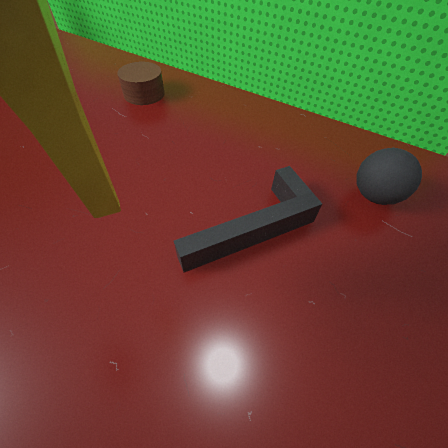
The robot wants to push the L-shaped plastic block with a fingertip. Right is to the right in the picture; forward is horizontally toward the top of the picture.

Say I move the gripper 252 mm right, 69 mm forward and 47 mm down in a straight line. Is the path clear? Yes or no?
Yes
